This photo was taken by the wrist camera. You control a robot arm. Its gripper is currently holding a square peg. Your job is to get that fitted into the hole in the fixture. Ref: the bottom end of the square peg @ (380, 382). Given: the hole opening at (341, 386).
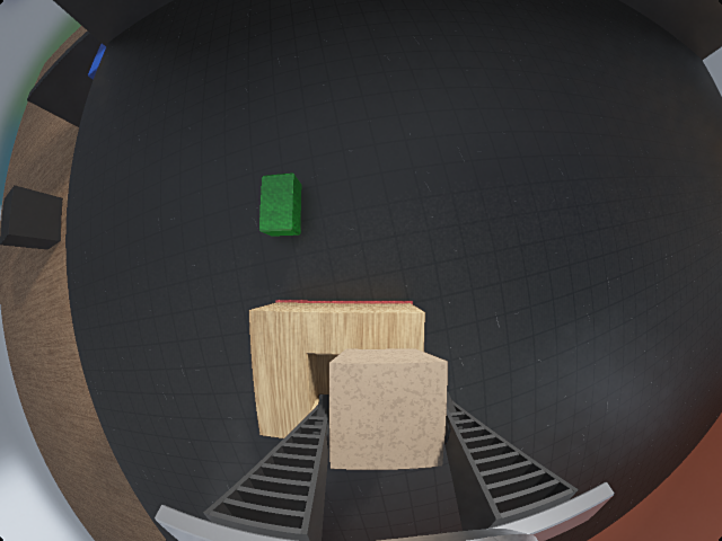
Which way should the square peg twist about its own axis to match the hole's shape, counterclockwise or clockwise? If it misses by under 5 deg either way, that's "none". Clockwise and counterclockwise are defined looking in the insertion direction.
none
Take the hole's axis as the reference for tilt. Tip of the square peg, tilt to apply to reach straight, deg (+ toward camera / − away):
11°
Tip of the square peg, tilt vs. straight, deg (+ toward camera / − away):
-11°
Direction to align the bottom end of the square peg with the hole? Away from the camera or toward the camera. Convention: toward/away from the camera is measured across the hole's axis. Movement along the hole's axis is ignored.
Away
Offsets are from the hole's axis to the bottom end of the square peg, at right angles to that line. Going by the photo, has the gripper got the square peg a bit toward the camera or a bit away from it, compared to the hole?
A bit toward the camera, 7.6 mm.
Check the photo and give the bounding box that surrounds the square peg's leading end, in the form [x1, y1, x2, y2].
[345, 348, 414, 414]
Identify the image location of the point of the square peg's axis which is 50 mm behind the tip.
(384, 403)
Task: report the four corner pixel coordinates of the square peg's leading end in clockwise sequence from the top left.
(346, 348), (414, 348), (413, 413), (345, 414)
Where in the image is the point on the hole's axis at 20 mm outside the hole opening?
(337, 399)
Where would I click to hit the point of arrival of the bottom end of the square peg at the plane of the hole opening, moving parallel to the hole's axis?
(379, 378)
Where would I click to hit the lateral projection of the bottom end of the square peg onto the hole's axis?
(339, 390)
